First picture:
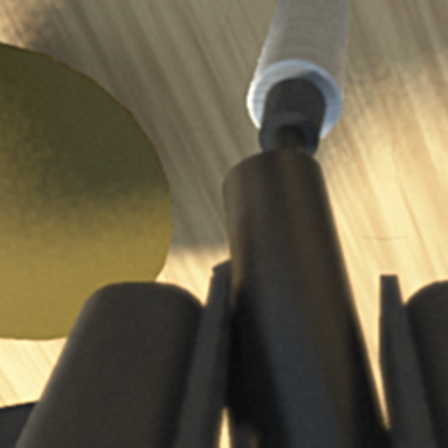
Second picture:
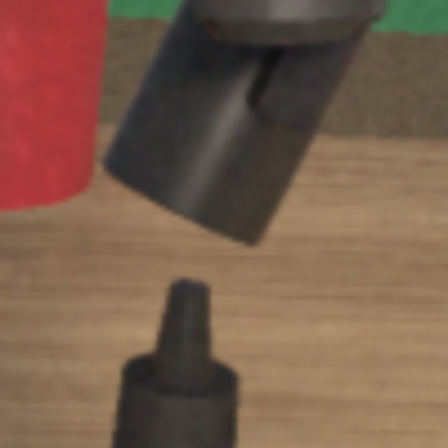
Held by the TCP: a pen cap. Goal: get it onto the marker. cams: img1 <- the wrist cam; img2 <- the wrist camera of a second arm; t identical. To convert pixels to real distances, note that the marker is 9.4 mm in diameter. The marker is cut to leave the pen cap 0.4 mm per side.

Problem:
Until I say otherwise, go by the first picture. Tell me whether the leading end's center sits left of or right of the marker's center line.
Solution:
Left

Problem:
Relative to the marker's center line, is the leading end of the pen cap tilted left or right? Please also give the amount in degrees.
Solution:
17.4 degrees left

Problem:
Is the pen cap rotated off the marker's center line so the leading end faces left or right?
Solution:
Left

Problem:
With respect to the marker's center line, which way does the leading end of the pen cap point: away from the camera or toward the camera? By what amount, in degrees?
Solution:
16.7 degrees toward

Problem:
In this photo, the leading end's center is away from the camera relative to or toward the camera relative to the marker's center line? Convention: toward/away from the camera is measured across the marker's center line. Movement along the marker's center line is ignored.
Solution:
Toward

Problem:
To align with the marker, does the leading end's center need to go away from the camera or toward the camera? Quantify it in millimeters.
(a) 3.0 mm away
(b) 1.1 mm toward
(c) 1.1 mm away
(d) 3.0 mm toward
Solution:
c
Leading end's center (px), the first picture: [273, 181]
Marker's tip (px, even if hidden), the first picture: [283, 165]
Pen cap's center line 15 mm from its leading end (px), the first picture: [293, 293]
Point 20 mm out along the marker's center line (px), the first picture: [264, 266]
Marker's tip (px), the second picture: [189, 285]
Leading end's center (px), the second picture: [178, 206]
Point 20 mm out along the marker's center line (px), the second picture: [217, 5]
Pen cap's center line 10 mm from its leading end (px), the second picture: [244, 76]
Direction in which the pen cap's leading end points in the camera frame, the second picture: [-0.44, 0.89, 0.11]
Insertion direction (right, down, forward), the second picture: [-0.08, 0.95, 0.29]
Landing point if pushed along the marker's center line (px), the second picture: [170, 285]
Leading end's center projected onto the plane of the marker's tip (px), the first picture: [278, 156]

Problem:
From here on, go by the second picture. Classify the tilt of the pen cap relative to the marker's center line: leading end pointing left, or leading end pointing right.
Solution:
Left

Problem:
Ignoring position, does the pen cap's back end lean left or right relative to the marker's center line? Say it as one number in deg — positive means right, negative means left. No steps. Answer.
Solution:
21.1

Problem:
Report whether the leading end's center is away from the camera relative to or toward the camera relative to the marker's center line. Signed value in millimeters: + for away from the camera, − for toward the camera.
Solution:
-0.5
